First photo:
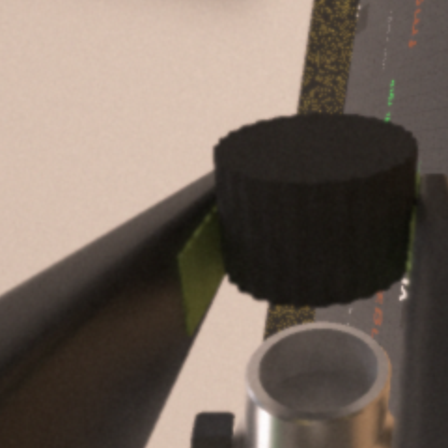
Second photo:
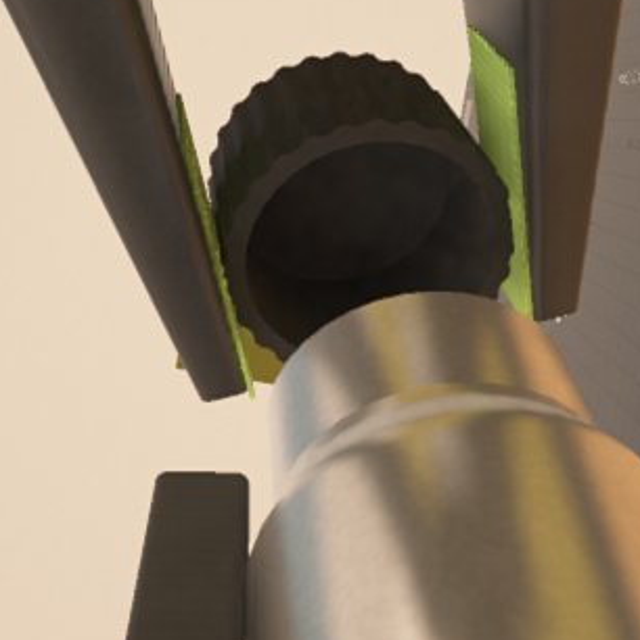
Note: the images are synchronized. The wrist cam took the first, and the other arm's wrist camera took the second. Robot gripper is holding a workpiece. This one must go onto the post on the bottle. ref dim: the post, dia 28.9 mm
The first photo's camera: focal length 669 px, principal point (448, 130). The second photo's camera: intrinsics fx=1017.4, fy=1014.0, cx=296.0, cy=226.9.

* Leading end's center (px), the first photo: (321, 254)
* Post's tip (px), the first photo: (319, 366)
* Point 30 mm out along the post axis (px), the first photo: (325, 237)
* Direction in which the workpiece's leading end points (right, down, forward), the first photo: [-0.03, 0.94, 0.33]
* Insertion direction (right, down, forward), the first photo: [-0.11, 0.92, 0.37]
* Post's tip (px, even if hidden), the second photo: (417, 410)
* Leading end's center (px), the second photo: (372, 257)
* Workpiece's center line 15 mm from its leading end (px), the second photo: (347, 198)
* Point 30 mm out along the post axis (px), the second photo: (371, 237)
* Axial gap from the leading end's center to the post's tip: 26.3 mm
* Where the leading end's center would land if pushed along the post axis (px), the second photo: (412, 413)
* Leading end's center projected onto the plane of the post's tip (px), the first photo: (317, 365)
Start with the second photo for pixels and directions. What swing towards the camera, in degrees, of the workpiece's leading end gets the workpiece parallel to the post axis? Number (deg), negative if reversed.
-2
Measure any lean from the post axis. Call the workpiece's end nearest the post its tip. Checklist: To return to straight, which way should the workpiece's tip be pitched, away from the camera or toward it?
The tip should be pitched 2° away from the camera.
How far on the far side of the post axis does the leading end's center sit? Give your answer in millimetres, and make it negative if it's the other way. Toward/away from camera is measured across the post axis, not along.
0.3
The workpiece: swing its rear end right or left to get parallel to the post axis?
Right
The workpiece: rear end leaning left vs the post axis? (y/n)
Yes
